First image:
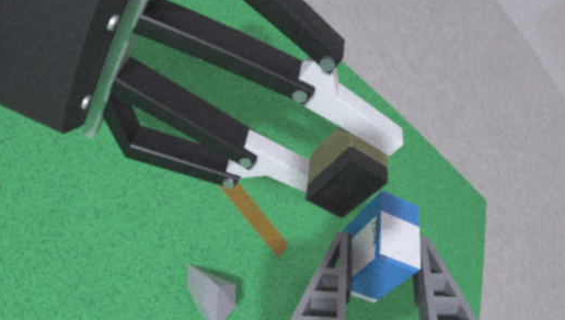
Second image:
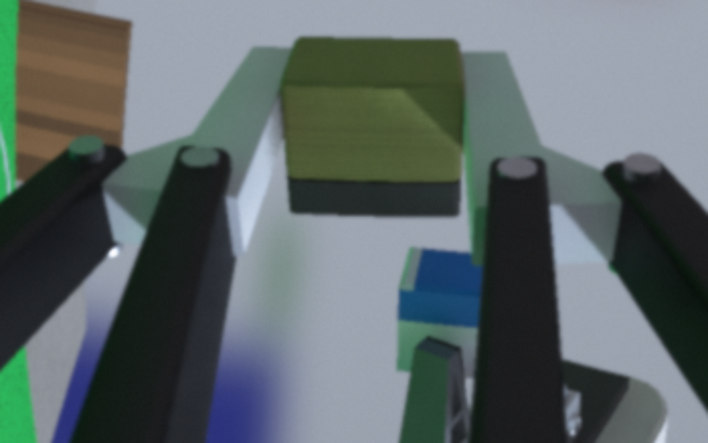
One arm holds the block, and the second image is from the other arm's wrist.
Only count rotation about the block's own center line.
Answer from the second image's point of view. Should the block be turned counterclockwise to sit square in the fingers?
No

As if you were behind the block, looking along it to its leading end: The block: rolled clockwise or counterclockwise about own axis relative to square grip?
Clockwise
